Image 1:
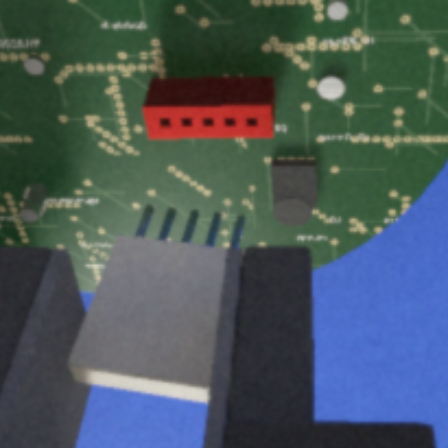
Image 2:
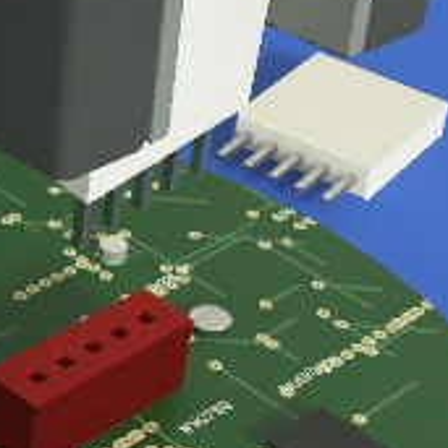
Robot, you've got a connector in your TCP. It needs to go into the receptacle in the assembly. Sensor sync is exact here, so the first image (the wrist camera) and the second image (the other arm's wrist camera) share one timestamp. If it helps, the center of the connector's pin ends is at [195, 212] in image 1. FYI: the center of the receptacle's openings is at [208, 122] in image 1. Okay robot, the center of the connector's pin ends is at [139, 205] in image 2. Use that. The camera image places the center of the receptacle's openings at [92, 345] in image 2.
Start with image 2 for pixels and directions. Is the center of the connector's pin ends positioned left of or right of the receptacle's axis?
Right
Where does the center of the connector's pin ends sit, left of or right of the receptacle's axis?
Right
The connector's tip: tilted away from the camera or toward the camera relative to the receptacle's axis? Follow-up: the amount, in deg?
Away, 10.2°
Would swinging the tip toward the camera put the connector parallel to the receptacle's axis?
Yes
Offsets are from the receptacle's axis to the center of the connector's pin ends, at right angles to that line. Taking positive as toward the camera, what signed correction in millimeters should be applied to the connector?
-2.2 mm
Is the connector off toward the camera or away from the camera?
toward the camera
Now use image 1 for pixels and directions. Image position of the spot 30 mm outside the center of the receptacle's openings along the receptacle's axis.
[180, 264]
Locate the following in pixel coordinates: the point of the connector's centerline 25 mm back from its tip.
[145, 364]
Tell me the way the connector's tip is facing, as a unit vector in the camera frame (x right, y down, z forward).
[0.21, -0.74, 0.63]
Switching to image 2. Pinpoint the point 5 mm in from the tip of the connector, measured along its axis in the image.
[146, 160]
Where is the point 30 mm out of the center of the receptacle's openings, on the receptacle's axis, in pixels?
[130, 47]
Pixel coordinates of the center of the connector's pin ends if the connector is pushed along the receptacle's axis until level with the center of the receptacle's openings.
[117, 363]
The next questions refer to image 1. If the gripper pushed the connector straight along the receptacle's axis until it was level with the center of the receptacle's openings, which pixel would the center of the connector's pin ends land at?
[209, 138]
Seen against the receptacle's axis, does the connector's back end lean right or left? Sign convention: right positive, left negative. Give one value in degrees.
-5.9
